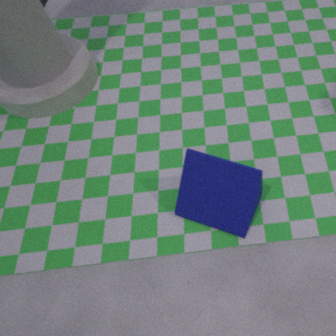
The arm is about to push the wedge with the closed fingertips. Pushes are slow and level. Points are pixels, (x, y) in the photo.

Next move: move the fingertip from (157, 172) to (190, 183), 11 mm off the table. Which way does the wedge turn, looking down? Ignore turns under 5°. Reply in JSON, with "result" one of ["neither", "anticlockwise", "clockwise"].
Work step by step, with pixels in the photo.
In the photo, it goes mostly right.
The center of mass is at (220, 191).
The push's line passes through the center of mass.
Pushing right, through the center of mass, slides it with almost no turn.
Answer: {"result": "neither"}
